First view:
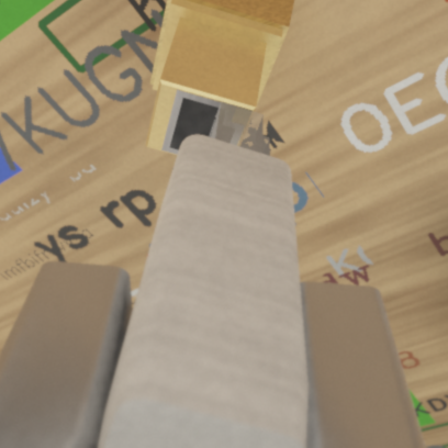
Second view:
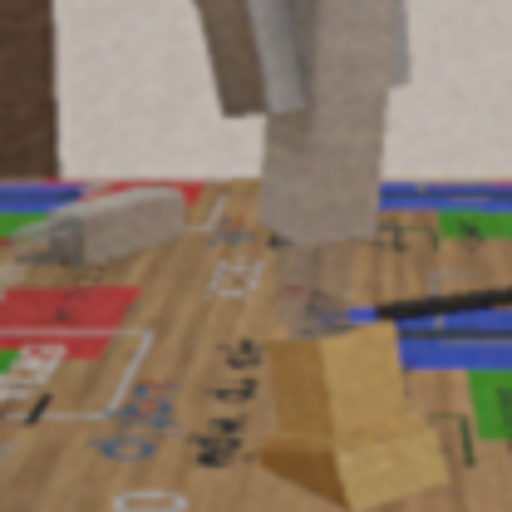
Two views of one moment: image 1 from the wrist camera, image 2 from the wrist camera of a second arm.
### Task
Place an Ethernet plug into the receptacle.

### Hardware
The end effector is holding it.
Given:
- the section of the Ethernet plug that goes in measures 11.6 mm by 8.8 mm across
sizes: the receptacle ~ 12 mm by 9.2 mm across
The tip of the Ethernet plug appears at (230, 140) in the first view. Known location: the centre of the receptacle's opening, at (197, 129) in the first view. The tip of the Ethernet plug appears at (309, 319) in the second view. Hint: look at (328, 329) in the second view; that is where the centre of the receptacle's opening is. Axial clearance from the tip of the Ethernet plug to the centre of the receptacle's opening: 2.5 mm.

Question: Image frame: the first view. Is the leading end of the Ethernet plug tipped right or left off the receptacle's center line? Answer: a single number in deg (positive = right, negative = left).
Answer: -1
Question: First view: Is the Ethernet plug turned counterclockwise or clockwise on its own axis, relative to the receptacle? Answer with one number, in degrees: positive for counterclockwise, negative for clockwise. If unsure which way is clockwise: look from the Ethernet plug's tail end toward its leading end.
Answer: -1
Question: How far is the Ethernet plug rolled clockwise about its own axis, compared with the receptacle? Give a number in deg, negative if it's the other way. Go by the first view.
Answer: 1
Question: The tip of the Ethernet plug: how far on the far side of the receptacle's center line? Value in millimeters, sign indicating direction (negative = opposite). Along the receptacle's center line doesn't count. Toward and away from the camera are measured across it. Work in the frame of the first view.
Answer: -1.9
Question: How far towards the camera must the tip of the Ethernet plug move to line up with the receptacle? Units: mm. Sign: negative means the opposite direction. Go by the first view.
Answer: -1.9
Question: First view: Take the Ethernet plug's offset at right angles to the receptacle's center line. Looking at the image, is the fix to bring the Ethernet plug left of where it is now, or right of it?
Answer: The fix is to bring it left.
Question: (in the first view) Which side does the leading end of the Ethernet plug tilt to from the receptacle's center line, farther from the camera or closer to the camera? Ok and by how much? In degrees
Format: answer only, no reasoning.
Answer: 21° farther
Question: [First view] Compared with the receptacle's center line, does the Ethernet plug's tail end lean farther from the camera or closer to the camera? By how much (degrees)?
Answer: 21° closer
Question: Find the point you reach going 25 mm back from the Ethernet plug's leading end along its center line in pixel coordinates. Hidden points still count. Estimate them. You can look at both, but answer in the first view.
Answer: (220, 233)
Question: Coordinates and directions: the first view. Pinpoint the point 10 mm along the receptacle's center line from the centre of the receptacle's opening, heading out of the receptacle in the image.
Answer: (185, 177)
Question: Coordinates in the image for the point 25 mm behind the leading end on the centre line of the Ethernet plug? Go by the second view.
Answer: (321, 168)
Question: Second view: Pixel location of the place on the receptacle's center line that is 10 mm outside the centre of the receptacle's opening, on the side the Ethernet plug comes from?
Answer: (319, 269)
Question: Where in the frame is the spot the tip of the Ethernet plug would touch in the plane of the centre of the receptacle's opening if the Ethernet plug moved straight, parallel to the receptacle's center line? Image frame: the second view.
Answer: (311, 335)
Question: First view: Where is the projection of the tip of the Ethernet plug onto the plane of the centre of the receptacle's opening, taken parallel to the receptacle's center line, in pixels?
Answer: (232, 128)
